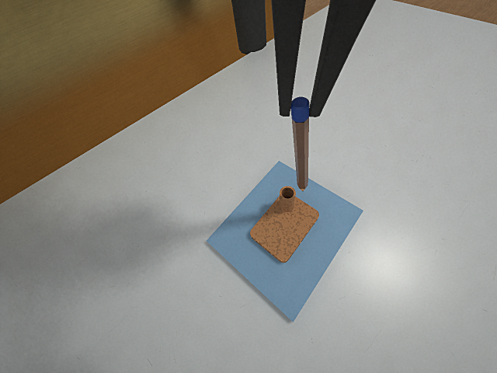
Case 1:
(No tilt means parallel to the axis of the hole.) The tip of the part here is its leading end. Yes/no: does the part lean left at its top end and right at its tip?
yes
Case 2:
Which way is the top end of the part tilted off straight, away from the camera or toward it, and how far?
Toward the camera, 3 degrees
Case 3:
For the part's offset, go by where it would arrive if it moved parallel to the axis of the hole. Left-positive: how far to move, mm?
15.8 mm
